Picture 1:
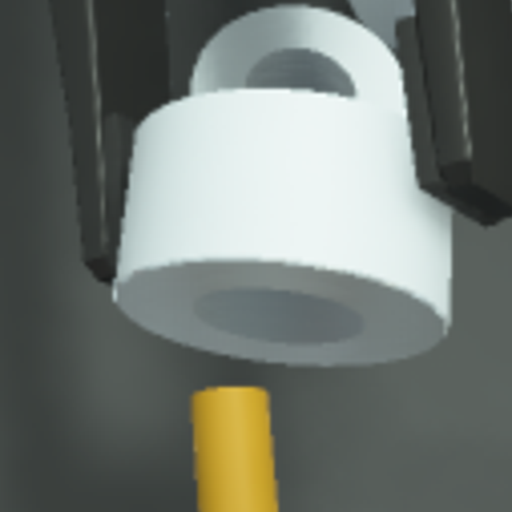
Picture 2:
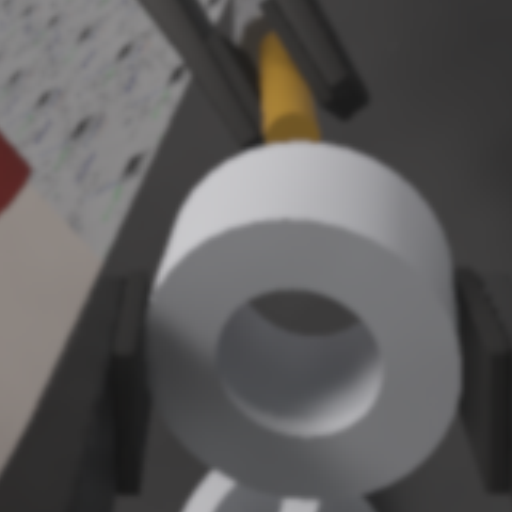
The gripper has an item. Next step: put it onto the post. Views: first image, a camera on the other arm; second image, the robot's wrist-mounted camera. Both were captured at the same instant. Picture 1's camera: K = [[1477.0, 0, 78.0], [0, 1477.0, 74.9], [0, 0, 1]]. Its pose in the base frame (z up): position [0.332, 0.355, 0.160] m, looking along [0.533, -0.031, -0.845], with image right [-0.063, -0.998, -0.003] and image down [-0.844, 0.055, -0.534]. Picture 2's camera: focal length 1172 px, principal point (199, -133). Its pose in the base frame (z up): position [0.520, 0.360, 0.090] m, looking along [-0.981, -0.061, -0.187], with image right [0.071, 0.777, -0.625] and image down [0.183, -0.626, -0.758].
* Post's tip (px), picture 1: (228, 395)
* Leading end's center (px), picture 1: (277, 317)
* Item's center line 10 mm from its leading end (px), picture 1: (285, 226)
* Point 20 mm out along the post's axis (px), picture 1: (212, 192)
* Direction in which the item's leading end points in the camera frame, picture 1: [-0.14, 0.89, -0.44]
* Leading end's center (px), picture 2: (309, 271)
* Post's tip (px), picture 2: (292, 139)
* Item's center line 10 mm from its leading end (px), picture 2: (303, 320)
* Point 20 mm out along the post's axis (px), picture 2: (301, 198)
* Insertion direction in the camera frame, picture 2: [0.03, -0.10, 0.99]
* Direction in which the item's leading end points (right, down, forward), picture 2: [0.15, -0.22, 0.96]
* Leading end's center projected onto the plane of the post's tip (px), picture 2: (304, 236)
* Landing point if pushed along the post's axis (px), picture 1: (287, 417)

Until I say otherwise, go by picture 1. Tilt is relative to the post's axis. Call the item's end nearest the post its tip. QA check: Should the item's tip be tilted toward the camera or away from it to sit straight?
The tip should be tilted 2.7° away from the camera.

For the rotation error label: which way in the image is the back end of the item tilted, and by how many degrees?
Right, 10.0°

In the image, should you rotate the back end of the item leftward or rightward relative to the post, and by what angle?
Leftward, 10.0°

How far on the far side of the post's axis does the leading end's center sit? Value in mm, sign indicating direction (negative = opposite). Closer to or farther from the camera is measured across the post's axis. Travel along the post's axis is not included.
+12

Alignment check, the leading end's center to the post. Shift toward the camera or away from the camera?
Toward

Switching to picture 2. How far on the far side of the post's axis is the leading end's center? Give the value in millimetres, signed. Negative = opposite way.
+13

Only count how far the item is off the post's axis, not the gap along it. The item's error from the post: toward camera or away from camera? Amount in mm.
Away from camera, 13 mm.
